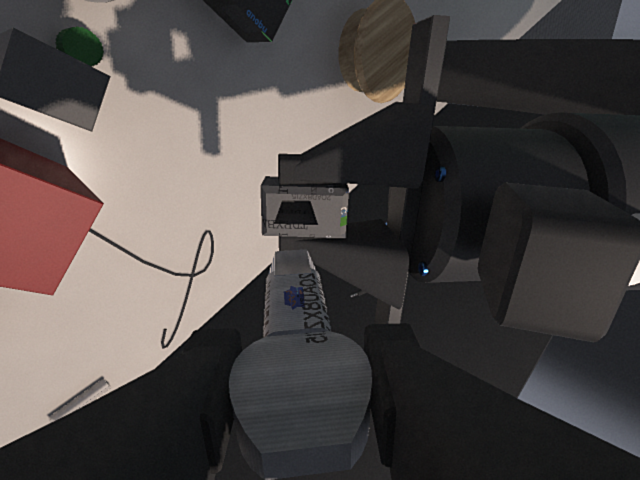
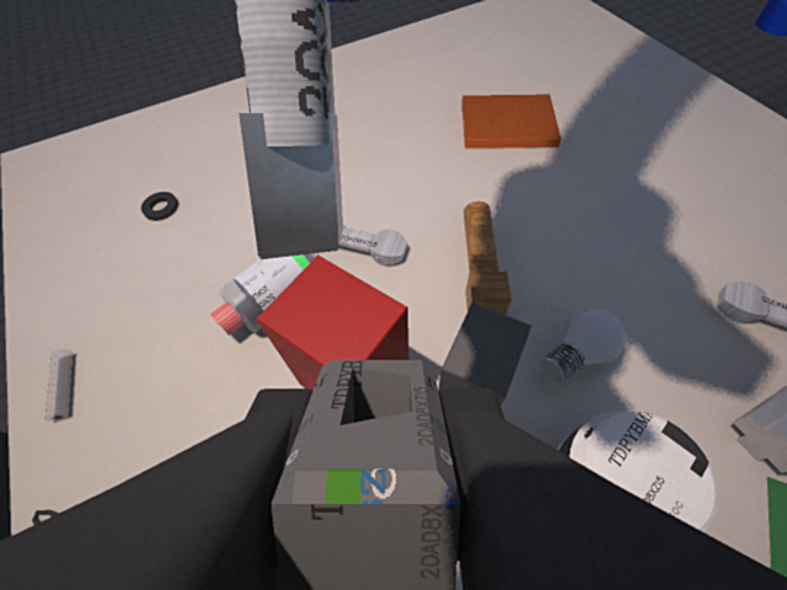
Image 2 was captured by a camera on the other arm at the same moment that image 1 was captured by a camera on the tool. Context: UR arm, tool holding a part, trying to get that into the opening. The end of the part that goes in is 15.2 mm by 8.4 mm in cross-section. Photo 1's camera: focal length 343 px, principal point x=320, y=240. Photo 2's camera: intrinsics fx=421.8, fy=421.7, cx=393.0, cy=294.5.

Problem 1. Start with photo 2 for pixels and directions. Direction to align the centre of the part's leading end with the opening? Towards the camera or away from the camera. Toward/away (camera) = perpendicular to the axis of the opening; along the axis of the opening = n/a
Towards
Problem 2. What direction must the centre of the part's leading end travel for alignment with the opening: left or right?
Right
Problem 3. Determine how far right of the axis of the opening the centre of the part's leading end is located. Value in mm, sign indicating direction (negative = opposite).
-8
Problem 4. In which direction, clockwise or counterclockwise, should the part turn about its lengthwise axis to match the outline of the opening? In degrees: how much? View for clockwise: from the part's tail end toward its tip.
4 degrees clockwise
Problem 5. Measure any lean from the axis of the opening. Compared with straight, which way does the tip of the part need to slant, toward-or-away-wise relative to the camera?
Toward the camera
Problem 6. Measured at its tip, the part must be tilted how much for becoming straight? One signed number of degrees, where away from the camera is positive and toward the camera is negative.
-5°
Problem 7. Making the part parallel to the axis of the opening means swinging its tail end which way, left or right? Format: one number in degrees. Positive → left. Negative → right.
-1
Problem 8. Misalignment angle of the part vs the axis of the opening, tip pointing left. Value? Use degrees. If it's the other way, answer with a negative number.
-1
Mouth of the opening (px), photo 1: x=296, y=212
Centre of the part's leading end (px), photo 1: x=291, y=262
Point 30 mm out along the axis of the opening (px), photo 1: x=291, y=249
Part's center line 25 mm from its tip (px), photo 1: x=295, y=311
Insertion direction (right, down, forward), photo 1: [-0.02, -0.40, 0.92]
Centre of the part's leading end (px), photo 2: x=307, y=241
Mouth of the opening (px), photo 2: x=379, y=392
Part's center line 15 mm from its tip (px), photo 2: x=295, y=110
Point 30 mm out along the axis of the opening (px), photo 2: x=375, y=164
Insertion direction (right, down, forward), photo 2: [0.01, 0.96, 0.29]
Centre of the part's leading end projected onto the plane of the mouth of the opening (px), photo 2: x=317, y=391
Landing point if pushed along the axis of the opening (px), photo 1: x=295, y=235
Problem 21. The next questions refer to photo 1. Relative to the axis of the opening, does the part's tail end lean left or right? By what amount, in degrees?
5 degrees right
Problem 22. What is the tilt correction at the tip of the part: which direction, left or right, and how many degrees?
Right, 5°
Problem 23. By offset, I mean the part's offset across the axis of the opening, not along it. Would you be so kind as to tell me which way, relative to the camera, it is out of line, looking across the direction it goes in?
Away from the camera
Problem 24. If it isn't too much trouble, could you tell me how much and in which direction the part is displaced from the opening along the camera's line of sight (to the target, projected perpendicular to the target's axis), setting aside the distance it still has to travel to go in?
9 mm away from the camera
